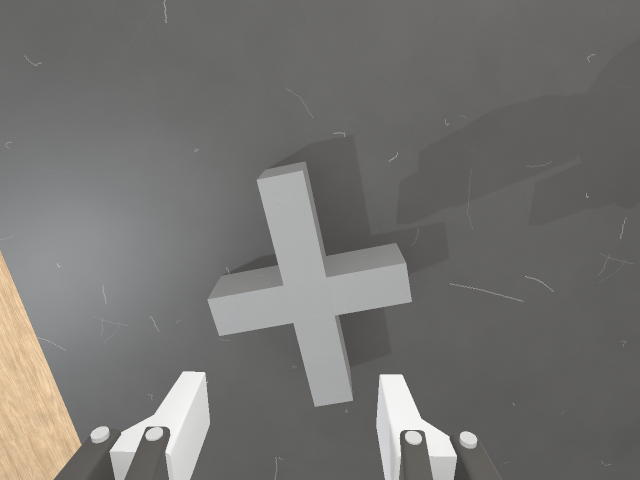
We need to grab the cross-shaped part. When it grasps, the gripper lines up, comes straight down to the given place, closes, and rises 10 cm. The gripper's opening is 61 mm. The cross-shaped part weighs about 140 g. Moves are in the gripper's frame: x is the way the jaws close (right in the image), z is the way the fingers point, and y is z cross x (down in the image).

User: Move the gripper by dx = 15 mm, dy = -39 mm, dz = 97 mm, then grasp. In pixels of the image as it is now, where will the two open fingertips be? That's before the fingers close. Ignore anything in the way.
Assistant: (276, 220) and (387, 221)

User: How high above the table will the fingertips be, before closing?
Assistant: 10 mm

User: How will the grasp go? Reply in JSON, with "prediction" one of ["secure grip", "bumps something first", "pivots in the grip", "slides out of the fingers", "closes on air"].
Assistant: {"prediction": "bumps something first"}

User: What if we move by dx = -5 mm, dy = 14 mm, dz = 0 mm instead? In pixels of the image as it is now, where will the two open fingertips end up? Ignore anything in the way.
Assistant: (196, 429) and (361, 431)

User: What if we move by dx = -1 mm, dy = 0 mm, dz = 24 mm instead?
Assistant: (221, 359) and (368, 361)
